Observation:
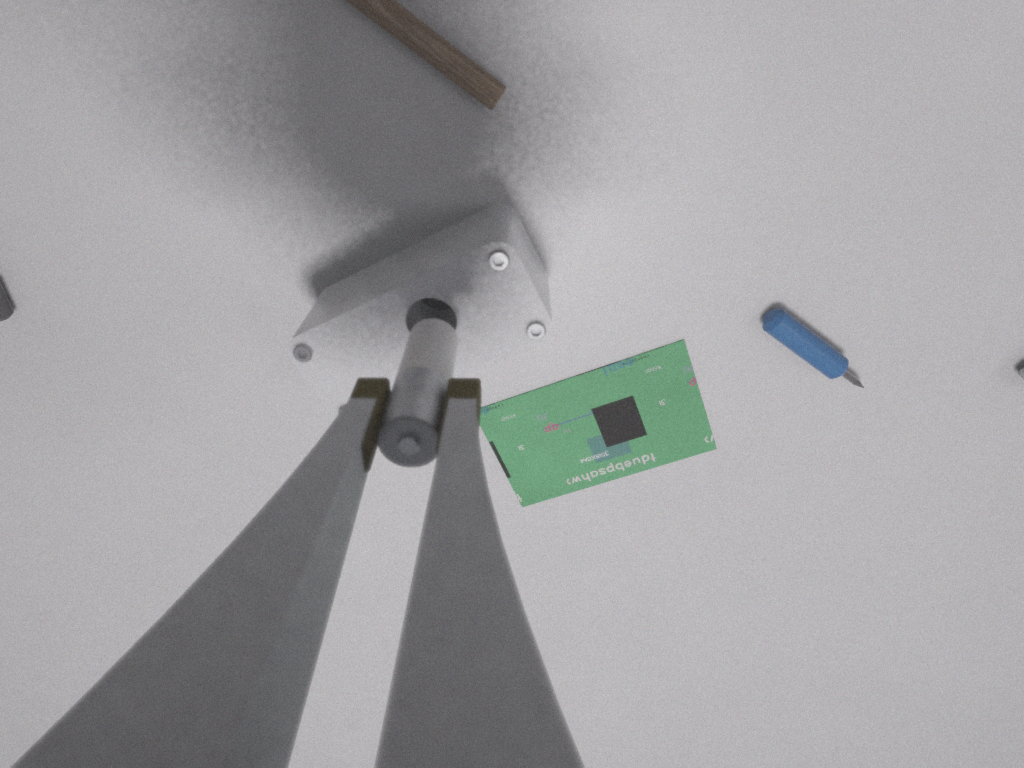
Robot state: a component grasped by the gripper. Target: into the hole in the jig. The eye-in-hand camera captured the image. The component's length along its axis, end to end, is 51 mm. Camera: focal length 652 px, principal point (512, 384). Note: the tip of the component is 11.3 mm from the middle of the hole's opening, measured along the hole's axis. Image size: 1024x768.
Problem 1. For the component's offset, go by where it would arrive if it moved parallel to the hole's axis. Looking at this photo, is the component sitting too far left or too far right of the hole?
It's sitting too far right.

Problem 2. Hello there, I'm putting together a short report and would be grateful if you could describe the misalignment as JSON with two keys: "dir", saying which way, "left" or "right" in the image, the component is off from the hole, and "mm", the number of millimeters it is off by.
{"dir": "right", "mm": 2.1}

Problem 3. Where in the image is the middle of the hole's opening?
(431, 321)

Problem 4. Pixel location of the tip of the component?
(433, 340)

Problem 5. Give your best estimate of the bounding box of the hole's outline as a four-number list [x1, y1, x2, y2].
[405, 297, 456, 344]

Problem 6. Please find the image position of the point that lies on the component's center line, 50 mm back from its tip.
(408, 443)

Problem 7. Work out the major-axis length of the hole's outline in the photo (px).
52 px

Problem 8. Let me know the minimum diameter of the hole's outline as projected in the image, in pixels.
46 px

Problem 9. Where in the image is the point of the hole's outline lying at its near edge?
(437, 298)

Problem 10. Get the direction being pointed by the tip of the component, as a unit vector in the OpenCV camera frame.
[0.01, -0.51, 0.86]

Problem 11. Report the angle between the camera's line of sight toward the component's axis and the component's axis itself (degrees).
28°

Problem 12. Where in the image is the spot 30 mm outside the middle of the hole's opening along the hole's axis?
(418, 371)

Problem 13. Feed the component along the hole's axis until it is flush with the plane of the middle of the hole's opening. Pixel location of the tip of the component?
(438, 323)
